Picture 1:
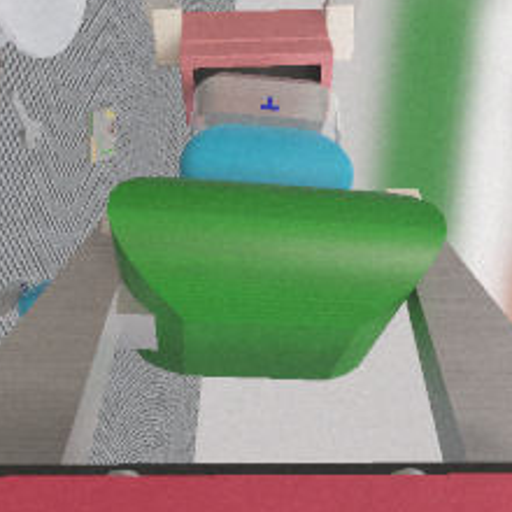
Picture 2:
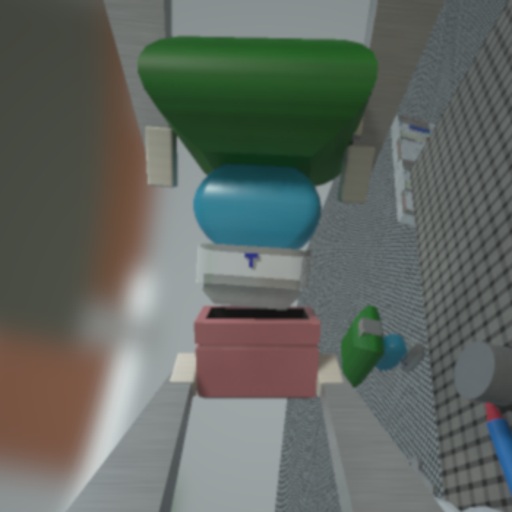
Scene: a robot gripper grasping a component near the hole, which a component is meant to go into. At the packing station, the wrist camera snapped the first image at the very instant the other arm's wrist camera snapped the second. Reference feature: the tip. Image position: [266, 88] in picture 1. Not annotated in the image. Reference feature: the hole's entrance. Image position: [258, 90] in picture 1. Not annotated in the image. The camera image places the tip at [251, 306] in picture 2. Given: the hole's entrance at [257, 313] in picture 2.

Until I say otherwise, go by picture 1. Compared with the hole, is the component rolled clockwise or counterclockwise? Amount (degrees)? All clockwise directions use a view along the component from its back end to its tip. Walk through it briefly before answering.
Across its tip, its midline runs from [221, 85] to [309, 92]
Matched to the hole, that would run from [221, 88] to [310, 89]
So it's rolled about 6° clockwise
So: Clockwise, 6 deg
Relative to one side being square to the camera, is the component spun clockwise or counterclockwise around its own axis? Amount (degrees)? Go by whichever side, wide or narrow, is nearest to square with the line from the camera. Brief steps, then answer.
Across its tip, its midline runs from [221, 85] to [309, 92]
Square to the camera, that would run from [221, 88] to [310, 89]
So it's rolled about 6° clockwise
So: Clockwise, 6 deg
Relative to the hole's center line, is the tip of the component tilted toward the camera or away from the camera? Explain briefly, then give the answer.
If it were straight, the component would be seen about 32° from end-on
It's seen about 45° from end-on
Its back end leans 45 - 32 = 13° away from the camera, so its tip points toward the camera
So: Toward
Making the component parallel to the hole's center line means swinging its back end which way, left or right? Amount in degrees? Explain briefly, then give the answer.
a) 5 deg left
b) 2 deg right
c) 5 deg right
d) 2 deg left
Tip at [266, 88]
50 mm back along its center line: [264, 254]
If it were straight, that would be at [281, 222]
The difference has a component of 20.5 px left
At about 4.82 px/mm, that's 20.5 / 4.82 = 4.3 mm
Its back end leans asin(4.3 / 50) = 5° that way, so its tip points right
So: c
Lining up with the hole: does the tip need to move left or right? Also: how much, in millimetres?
Left, 2.2 mm
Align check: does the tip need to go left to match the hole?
Yes
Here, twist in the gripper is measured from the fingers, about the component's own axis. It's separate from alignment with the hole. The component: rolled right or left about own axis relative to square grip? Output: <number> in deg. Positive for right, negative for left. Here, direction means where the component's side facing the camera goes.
+6
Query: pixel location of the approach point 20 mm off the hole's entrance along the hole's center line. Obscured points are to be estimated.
[262, 134]
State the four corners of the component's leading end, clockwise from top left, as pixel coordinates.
[222, 72], [312, 80], [306, 104], [220, 97]
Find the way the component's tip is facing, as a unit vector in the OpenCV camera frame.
[-0.01, -0.81, 0.59]
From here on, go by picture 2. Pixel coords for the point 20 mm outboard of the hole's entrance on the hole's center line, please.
[257, 253]
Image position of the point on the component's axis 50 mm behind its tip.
[262, 147]
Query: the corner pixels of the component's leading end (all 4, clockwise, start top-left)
[214, 304], [219, 303], [286, 309], [286, 309]
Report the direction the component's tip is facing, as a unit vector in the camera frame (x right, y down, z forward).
[-0.08, 0.99, 0.14]
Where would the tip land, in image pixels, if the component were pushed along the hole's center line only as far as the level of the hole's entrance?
[251, 314]
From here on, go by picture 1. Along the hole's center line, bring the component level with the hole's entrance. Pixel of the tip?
[265, 83]
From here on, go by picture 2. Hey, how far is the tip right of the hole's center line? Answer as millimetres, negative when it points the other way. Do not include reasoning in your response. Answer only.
-2.0
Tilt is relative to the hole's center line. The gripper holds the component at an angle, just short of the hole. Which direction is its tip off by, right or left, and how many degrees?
Left, 4 degrees
